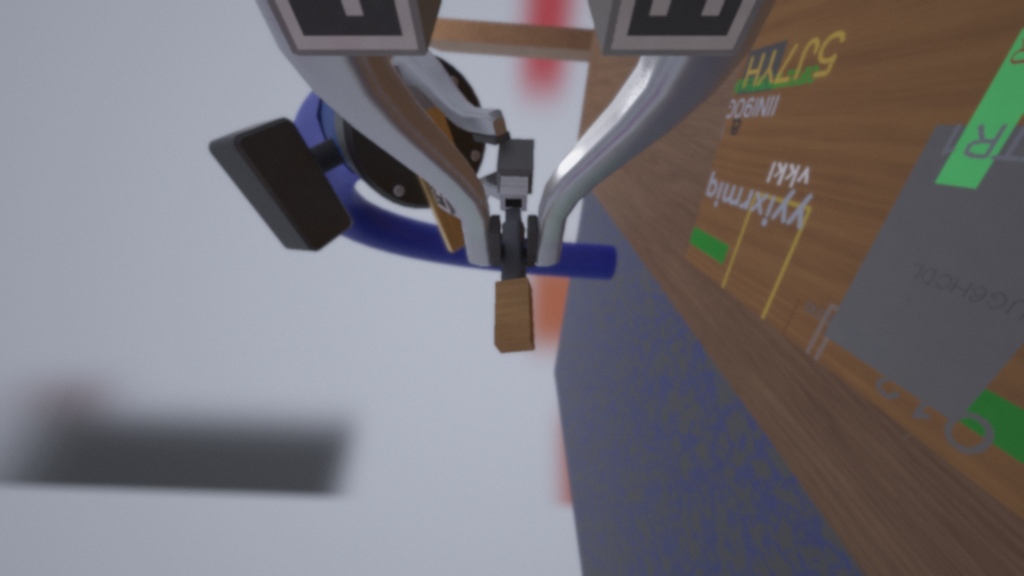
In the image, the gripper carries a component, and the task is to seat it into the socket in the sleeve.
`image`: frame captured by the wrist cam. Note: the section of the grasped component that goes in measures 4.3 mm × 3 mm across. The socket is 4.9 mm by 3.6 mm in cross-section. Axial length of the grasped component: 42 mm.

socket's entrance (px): (513, 203)
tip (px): (513, 211)
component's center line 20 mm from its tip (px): (513, 268)
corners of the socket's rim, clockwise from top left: (504, 198), (522, 198), (521, 207), (505, 207)
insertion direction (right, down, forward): [0.05, -0.86, 0.51]
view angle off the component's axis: 46 degrees
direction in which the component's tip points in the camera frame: [-0.01, -0.85, 0.52]
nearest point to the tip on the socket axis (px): (513, 208)
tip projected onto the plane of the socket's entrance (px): (513, 206)
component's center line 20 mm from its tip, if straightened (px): (509, 268)
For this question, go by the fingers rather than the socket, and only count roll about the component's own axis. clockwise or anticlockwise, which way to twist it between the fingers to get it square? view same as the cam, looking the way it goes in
clockwise
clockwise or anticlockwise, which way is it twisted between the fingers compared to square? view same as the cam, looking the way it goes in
anticlockwise
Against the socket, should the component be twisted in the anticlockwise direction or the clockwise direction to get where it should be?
clockwise
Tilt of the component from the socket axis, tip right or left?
left
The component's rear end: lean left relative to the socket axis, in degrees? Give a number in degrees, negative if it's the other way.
-3
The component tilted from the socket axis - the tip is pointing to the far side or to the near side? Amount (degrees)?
1 degree to the far side
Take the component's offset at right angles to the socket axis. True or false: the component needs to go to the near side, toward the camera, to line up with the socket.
True
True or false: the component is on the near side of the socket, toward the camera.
False
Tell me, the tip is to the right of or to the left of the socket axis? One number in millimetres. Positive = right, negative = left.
0
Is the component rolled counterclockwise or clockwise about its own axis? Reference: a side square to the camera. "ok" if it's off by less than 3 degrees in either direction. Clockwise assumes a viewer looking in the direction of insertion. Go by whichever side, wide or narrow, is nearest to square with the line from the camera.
counterclockwise
